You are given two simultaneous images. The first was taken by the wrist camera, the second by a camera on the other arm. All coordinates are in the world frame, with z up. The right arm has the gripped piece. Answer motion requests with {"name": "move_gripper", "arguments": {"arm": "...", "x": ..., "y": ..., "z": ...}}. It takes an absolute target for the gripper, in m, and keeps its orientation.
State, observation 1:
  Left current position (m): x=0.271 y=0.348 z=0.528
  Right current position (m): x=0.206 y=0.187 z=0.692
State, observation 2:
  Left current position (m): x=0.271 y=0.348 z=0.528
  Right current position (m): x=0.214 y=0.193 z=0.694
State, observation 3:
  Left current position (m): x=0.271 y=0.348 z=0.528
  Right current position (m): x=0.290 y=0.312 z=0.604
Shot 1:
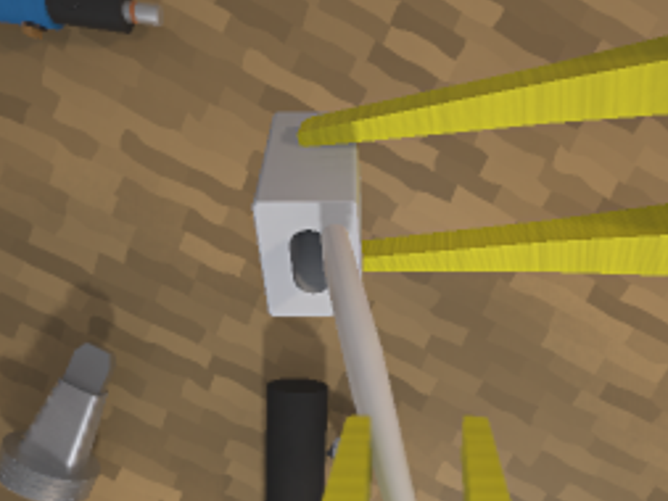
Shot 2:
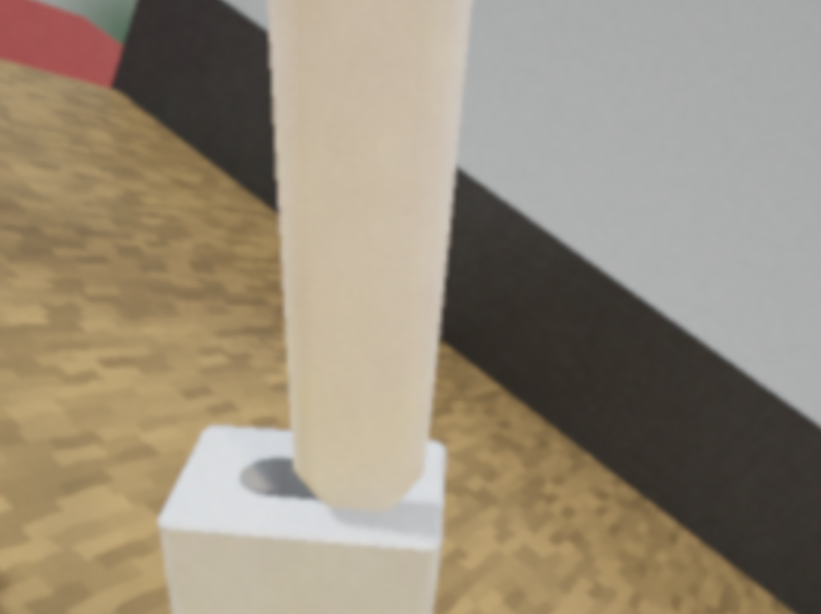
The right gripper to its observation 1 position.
{"name": "move_gripper", "arguments": {"arm": "right", "x": 0.206, "y": 0.187, "z": 0.692}}

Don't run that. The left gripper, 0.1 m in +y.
{"name": "move_gripper", "arguments": {"arm": "left", "x": 0.271, "y": 0.448, "z": 0.528}}
